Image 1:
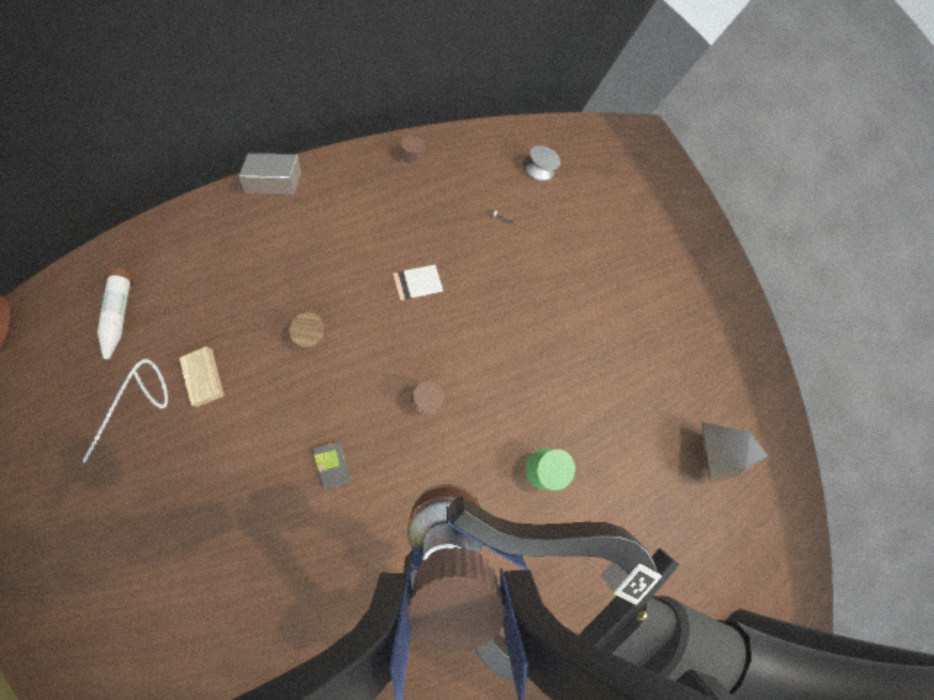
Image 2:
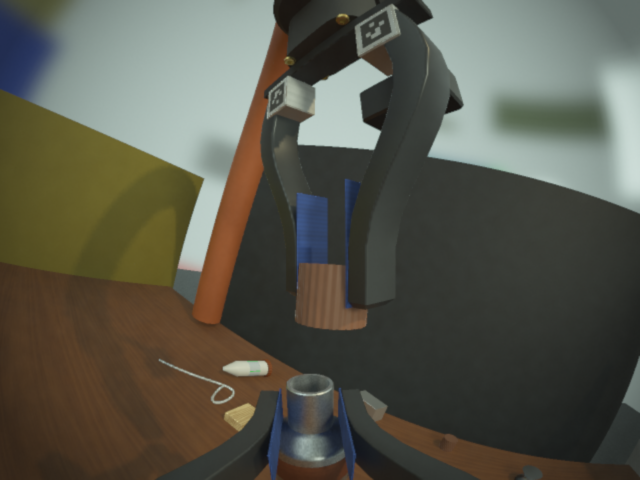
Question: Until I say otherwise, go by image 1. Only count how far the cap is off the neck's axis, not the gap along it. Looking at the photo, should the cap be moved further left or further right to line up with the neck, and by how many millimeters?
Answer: Further left, 3.1 mm

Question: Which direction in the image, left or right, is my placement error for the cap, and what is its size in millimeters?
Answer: Right, 3.1 mm

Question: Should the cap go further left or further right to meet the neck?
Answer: left

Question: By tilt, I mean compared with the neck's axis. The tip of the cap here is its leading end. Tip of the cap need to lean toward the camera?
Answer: Yes

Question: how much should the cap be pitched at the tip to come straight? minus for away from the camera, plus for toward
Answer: +6.2°

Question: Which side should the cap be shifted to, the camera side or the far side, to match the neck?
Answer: The far side, 6.9 mm.

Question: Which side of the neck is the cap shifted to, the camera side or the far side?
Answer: The camera side, 6.9 mm.

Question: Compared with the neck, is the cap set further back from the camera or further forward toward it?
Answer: Further forward
